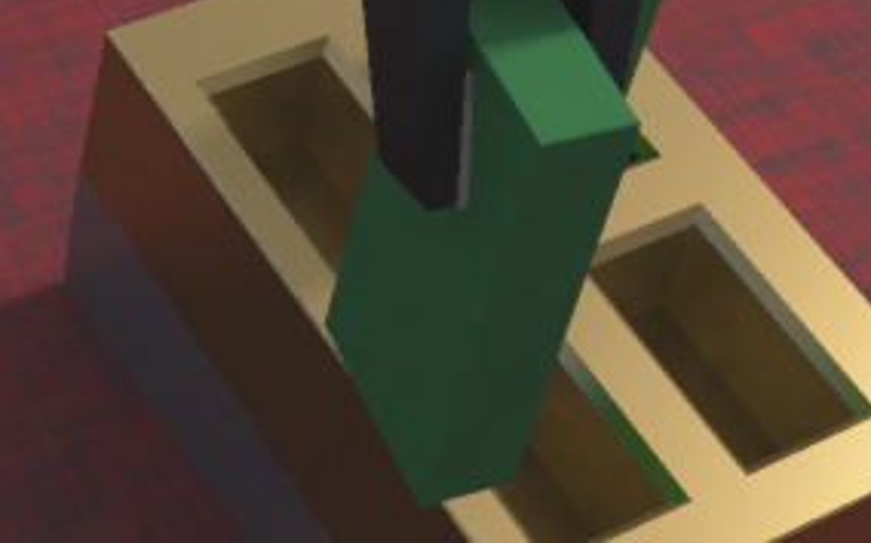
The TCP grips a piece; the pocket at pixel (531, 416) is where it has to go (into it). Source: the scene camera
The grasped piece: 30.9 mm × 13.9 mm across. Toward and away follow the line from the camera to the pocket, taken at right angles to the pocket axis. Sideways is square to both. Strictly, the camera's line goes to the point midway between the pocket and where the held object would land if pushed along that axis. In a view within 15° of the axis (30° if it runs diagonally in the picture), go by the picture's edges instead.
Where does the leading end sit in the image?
(416, 403)

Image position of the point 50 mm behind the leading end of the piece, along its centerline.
(492, 159)

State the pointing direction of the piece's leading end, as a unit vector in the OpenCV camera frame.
[-0.13, 0.77, 0.62]

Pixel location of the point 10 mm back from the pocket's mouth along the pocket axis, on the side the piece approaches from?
(547, 373)

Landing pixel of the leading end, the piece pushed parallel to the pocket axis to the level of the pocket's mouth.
(395, 466)

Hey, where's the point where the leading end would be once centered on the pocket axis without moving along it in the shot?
(554, 352)

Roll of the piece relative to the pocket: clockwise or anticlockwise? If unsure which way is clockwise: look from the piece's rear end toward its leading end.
Clockwise

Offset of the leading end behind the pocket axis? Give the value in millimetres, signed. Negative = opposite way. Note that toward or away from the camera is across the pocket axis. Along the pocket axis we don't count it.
-16.9

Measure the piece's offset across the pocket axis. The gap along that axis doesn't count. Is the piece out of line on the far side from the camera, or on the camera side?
On the camera side, 16.9 mm.

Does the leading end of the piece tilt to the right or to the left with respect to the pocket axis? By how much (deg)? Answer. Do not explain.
0 deg
